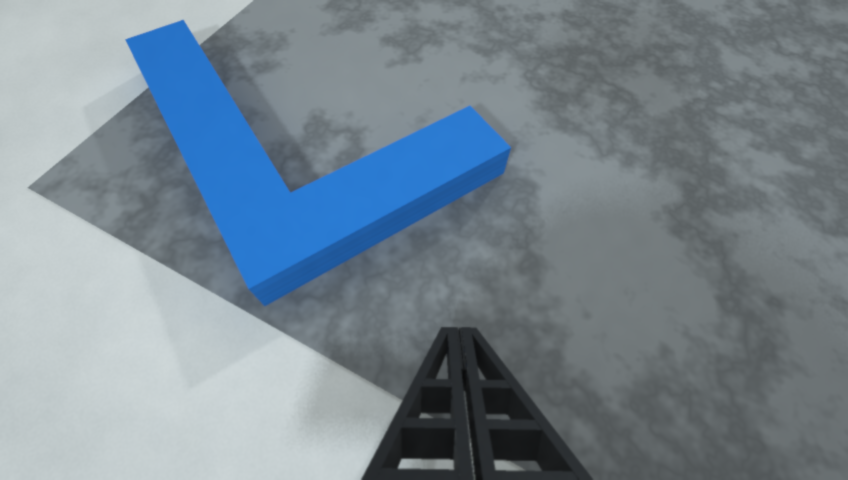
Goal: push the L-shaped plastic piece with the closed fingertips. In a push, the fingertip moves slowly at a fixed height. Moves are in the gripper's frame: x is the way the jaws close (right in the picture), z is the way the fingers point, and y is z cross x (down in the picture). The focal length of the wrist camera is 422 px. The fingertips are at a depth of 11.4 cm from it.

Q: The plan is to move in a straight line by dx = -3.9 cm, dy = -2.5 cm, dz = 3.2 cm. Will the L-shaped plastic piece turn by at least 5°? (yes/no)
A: no

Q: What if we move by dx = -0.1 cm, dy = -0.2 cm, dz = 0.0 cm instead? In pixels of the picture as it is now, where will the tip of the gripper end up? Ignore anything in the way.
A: (455, 329)

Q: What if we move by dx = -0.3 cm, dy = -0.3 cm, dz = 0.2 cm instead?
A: (447, 323)
